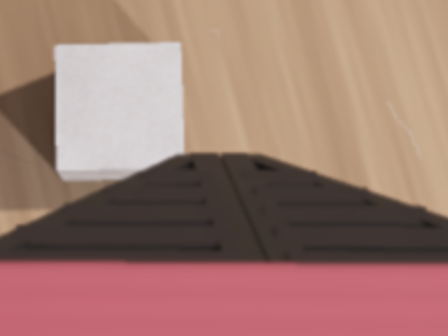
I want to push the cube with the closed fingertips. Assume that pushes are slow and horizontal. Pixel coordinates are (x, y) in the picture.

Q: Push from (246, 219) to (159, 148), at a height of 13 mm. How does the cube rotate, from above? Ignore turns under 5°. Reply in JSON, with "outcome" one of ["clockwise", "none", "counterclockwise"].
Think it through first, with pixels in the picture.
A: In the picture, it goes mostly left.
The center of mass is at (119, 115).
The push's line passes through the center of mass.
Pushing left, through the center of mass, slides it with almost no turn.
Answer: {"outcome": "none"}
